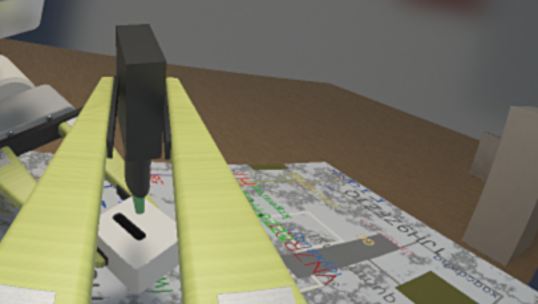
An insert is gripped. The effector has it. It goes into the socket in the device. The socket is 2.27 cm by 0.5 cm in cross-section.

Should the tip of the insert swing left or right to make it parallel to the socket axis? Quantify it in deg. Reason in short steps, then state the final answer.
Tip at (136, 198)
50 mm back along its center line: (137, 121)
If it were straight, that would be at (136, 120)
The difference has a component of 1.7 px right
At about 2.33 px/mm, that's 1.7 / 2.33 = 0.7 mm
Its rear end leans asin(0.7 / 50) = 1° that way, so its tip points left
Final answer: right, 1°
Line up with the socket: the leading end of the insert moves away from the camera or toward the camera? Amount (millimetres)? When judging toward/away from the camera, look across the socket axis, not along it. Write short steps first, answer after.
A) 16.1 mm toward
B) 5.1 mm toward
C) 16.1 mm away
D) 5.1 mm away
Tip at (136, 198), socket at (128, 226)
Gap along the axis ≈ 29.1 mm
Pushed straight in, it lands at (137, 233)
Its miss has a component of 6.9 px toward the camera
Scale that way ≈ 1.35 px/mm
Offset = 6.9 / 1.35 = 5.1 mm
Final answer: D
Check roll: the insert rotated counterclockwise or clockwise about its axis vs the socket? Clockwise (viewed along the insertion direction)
clockwise
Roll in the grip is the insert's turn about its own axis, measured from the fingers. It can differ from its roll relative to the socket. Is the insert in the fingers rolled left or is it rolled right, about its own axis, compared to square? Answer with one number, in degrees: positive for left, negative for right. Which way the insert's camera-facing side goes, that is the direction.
-10
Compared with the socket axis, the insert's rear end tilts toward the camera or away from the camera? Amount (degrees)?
toward, 1°
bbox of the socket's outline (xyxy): [114, 214, 144, 239]
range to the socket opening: 23.2 cm
